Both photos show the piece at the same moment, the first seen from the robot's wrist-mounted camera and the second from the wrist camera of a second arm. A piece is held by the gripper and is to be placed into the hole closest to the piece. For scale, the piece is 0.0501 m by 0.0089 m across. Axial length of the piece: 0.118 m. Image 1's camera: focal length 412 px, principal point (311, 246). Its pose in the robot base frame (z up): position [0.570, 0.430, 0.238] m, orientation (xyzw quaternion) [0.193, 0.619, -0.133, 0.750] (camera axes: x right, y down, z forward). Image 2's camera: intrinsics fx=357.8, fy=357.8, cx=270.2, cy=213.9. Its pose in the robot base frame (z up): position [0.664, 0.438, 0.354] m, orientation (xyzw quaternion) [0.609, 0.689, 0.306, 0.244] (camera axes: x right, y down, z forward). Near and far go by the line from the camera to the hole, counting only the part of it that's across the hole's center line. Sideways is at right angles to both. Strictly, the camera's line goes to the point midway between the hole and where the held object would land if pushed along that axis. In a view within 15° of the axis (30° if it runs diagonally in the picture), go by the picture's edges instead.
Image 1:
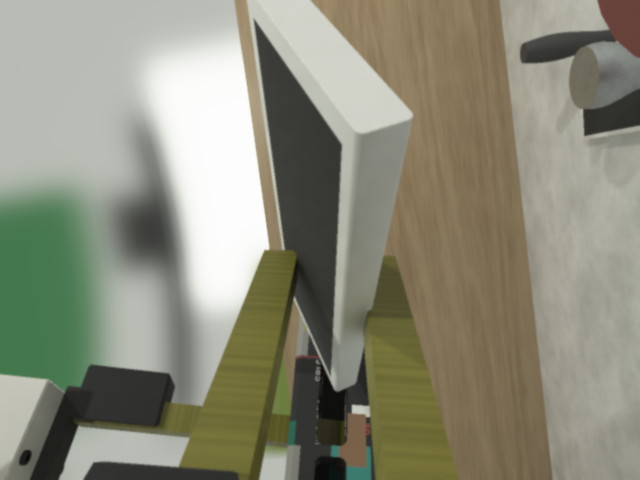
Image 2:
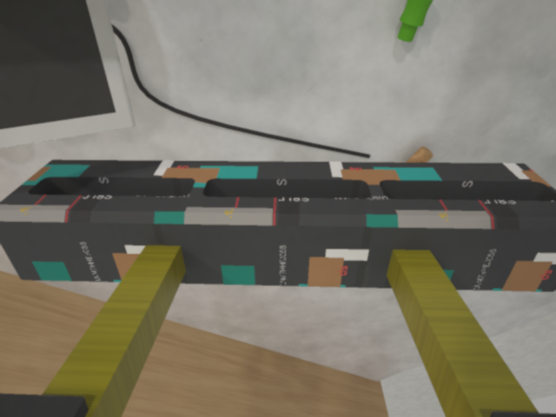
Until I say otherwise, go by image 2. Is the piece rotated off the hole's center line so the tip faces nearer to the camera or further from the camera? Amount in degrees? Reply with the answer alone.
1 degree further

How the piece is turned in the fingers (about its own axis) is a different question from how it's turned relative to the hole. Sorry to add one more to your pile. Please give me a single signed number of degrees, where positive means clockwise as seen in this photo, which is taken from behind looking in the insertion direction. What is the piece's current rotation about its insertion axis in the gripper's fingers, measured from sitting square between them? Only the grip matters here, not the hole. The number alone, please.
-27

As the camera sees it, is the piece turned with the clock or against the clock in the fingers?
against

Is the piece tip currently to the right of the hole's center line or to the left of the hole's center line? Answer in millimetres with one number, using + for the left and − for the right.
13.9

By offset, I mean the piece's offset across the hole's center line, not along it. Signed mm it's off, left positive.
13.9 mm

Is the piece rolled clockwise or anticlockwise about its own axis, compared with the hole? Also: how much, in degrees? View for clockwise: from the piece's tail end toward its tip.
27 degrees anticlockwise
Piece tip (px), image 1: (319, 329)
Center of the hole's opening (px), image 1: (334, 376)
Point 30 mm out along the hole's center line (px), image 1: (337, 350)
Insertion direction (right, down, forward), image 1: [0.01, 0.58, 0.82]
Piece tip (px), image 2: (42, 136)
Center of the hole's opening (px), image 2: (113, 186)
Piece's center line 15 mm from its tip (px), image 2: (20, 81)
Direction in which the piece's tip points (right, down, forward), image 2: [0.01, 0.81, 0.58]
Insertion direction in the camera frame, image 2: [0.01, 0.82, 0.57]
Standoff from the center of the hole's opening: 20.3 mm
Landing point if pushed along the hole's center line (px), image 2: (66, 197)
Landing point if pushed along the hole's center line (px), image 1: (318, 348)

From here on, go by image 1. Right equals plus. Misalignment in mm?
-7.3 mm
